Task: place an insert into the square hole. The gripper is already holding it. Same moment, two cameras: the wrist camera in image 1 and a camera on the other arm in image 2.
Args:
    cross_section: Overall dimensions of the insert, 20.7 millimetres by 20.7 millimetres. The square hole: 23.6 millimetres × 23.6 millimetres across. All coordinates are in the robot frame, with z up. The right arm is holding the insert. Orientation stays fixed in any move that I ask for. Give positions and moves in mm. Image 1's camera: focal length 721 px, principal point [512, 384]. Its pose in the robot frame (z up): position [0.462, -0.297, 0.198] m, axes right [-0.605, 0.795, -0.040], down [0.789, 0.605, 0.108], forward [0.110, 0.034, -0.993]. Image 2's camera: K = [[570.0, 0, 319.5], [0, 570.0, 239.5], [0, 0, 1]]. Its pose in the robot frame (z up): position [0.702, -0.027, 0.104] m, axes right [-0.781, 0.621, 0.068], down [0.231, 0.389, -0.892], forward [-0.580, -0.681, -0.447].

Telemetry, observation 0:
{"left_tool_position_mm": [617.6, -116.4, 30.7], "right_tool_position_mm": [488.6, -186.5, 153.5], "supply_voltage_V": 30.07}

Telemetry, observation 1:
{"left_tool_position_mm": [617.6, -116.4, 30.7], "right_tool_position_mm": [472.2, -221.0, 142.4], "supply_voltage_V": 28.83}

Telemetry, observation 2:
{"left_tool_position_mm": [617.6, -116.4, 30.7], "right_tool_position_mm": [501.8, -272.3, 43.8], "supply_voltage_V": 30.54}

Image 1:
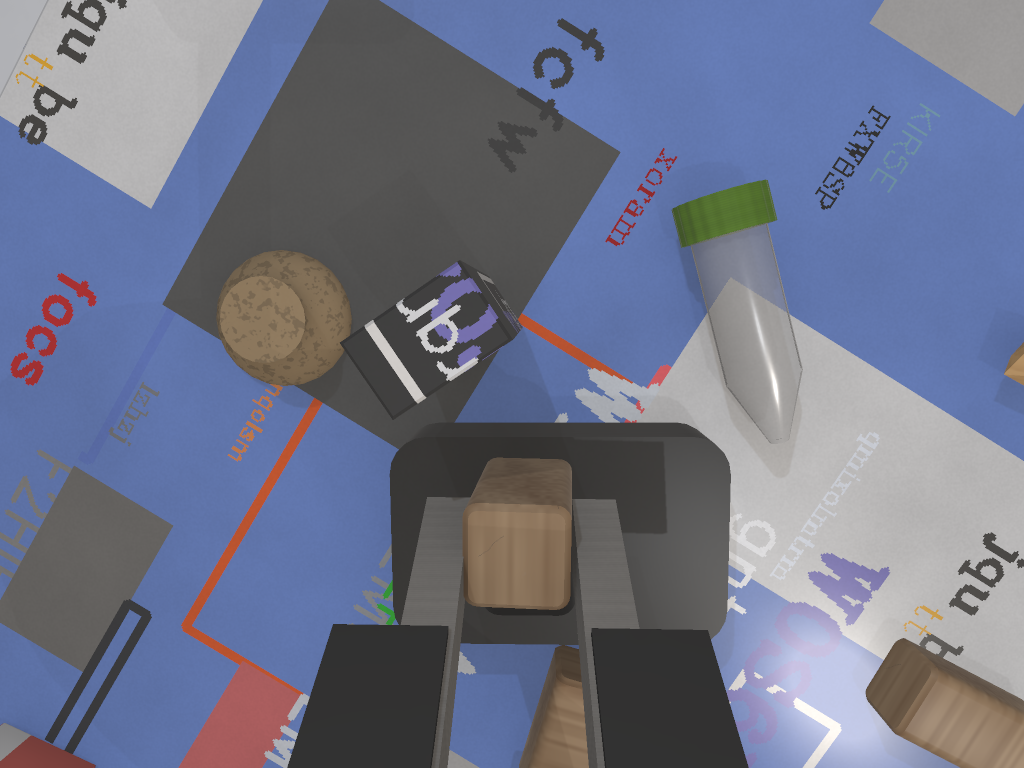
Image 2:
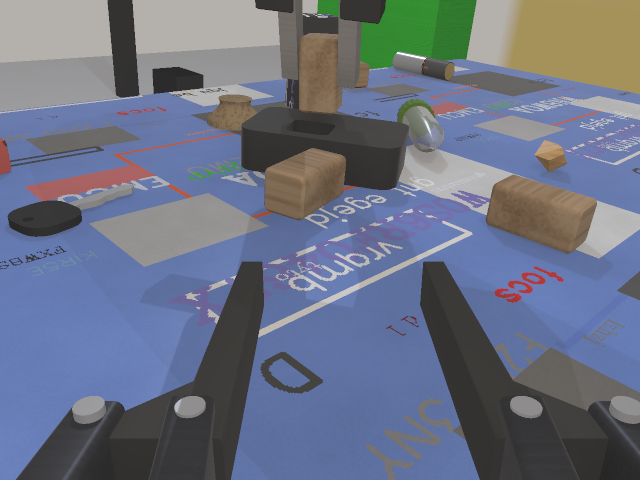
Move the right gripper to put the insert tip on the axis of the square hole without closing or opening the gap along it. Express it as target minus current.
[15.8, 12.1, 0.0]
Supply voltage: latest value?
30.54 V
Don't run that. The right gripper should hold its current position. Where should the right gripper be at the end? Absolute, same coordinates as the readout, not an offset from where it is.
[501.8, -272.3, 43.8]
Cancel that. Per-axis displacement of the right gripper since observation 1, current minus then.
[29.6, -51.3, -98.6]
